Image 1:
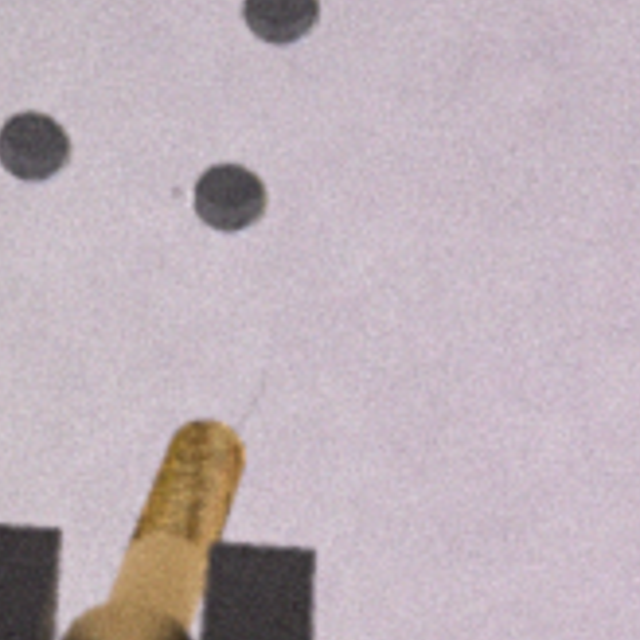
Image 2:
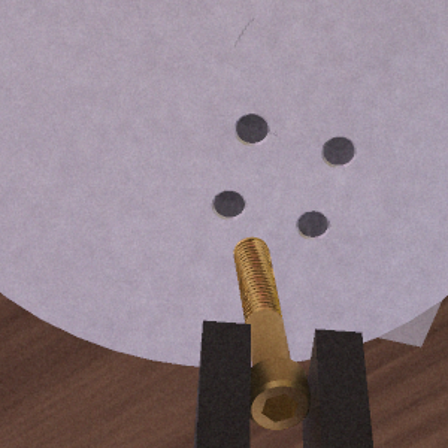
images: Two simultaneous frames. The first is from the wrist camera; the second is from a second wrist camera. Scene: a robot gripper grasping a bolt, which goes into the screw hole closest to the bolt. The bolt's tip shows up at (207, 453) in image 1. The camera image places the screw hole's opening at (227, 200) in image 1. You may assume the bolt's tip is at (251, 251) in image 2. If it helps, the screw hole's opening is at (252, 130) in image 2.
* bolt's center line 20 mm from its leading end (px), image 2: (264, 324)
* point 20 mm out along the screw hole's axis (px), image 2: (251, 183)
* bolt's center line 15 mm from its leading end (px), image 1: (176, 539)
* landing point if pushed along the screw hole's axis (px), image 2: (251, 111)
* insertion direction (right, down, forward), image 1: [-0.02, -0.36, 0.93]

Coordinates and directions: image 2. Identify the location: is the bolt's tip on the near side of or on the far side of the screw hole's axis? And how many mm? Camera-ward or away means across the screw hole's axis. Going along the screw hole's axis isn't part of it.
near side, 4.0 mm

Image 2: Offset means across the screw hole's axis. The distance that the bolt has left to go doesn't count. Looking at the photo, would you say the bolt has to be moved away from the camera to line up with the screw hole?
Yes
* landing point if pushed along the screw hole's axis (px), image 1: (229, 242)
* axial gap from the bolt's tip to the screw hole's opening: 48.2 mm
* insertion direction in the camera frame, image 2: [-0.07, -0.64, 0.76]
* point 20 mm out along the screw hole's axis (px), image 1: (219, 275)

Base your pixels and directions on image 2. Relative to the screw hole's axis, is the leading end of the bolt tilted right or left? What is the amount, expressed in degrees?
left, 6°

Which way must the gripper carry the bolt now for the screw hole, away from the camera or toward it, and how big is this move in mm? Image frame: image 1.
Toward the camera, 4.0 mm.

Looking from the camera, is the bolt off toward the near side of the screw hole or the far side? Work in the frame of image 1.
Far side

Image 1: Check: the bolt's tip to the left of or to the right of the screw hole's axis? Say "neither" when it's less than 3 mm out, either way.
neither
